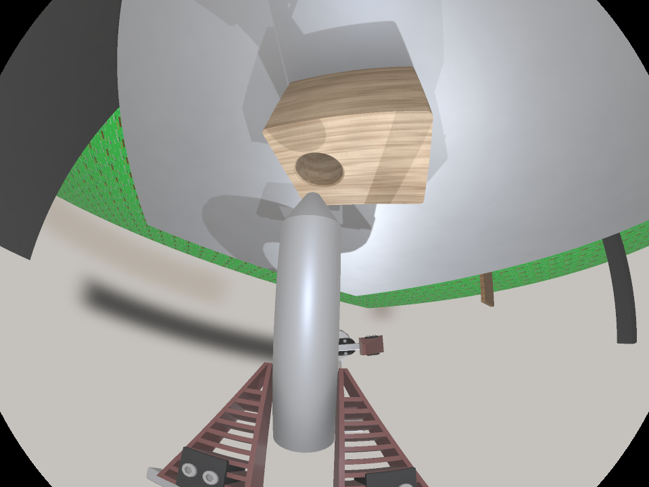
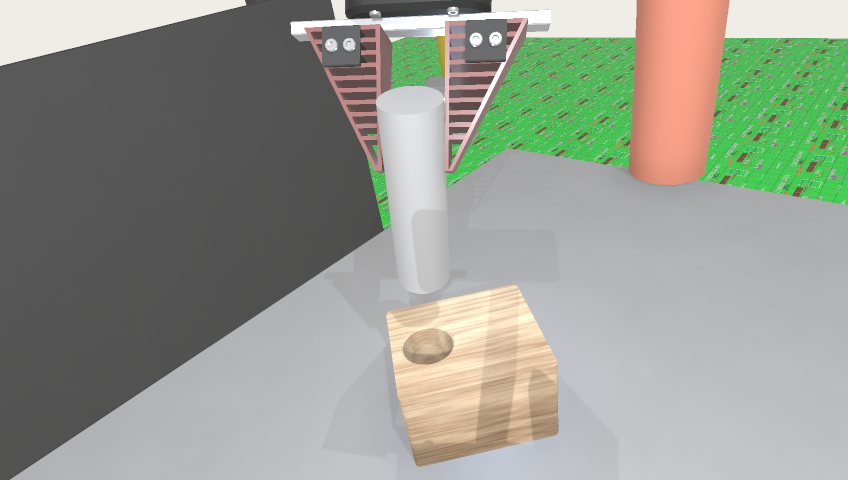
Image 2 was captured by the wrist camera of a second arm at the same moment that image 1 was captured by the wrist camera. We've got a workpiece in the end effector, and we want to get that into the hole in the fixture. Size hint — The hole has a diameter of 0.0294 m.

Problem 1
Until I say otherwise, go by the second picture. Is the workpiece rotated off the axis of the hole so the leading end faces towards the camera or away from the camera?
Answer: Away
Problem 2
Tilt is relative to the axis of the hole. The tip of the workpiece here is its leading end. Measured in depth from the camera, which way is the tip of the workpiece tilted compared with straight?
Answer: Away from the camera
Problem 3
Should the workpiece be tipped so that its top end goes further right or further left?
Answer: left
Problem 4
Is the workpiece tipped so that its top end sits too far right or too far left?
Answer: right
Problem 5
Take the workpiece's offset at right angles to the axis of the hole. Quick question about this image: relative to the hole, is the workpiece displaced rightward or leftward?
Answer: It's displaced rightward.
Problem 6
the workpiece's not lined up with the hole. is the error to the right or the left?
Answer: to the right
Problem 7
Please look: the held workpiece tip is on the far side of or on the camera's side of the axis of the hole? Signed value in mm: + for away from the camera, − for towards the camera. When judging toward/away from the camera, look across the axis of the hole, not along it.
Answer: +10.2
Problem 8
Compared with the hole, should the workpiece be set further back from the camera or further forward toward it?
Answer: Further forward
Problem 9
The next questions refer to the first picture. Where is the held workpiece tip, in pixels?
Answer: (313, 195)
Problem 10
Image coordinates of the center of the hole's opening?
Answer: (318, 171)
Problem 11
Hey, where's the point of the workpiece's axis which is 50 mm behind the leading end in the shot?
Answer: (307, 298)
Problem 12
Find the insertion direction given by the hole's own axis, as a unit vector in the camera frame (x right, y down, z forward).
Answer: [0.14, -0.91, 0.40]
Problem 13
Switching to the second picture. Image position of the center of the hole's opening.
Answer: (427, 344)
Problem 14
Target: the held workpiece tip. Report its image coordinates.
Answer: (425, 296)
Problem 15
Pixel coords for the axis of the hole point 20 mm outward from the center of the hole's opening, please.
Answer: (422, 318)
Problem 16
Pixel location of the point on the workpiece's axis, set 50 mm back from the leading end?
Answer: (419, 227)
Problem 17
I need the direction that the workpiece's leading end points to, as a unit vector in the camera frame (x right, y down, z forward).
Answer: [0.06, 0.76, 0.65]
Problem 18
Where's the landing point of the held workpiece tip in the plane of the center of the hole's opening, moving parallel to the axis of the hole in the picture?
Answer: (432, 331)
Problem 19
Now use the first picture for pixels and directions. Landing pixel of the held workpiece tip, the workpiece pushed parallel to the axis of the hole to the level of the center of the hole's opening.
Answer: (321, 158)
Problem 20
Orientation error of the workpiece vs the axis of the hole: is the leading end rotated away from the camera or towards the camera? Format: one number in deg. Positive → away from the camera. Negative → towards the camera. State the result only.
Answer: -6.0
